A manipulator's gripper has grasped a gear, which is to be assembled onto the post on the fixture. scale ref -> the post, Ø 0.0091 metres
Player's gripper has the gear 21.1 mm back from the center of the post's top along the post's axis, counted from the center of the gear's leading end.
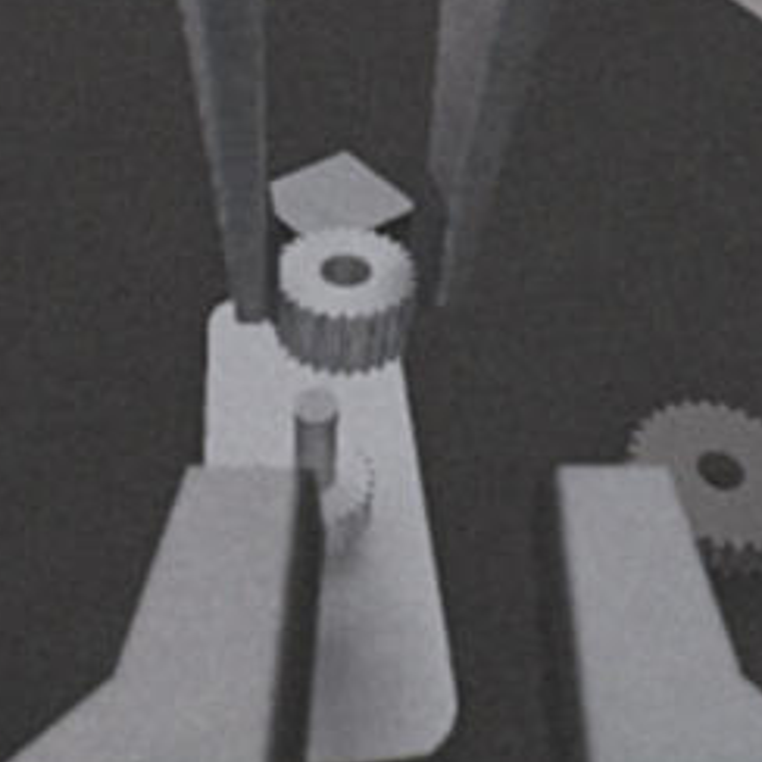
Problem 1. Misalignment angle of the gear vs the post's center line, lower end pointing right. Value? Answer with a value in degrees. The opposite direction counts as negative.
0
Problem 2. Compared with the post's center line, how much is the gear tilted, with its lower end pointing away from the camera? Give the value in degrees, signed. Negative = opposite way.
-2
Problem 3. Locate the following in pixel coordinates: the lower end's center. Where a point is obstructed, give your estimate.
(344, 327)
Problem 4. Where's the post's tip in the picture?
(316, 404)
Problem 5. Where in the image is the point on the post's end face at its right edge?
(338, 405)
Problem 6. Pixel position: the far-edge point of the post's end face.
(316, 387)
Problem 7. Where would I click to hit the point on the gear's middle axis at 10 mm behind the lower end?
(345, 287)
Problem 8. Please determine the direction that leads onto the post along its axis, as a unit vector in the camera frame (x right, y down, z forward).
[-0.09, 0.72, 0.69]
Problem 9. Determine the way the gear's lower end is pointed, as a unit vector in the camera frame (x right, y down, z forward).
[-0.08, 0.75, 0.66]
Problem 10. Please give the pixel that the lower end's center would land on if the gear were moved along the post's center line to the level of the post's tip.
(340, 402)
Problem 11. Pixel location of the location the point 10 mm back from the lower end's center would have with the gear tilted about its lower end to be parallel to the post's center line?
(345, 288)
